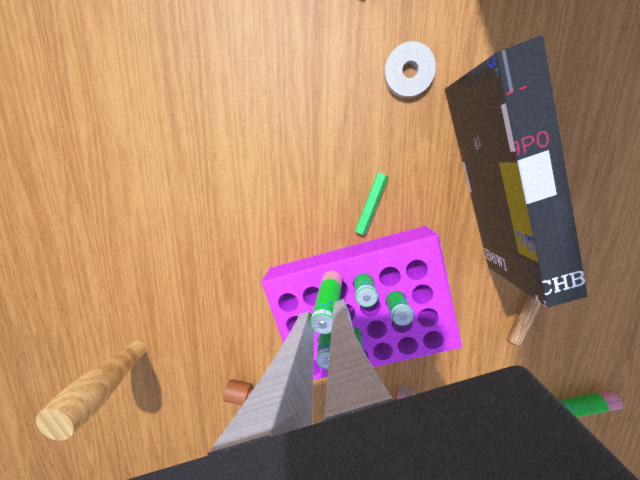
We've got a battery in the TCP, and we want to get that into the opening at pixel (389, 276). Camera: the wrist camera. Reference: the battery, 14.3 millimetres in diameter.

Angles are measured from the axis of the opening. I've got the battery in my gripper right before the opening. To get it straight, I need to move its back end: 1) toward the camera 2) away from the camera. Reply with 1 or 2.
1
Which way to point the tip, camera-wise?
Away from the camera.
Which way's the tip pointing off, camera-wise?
Toward the camera.
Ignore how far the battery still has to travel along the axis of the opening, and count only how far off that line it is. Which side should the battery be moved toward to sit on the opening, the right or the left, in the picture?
right
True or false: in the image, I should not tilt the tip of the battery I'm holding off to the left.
False
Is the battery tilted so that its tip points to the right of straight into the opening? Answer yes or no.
yes
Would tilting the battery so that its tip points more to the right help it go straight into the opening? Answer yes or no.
no
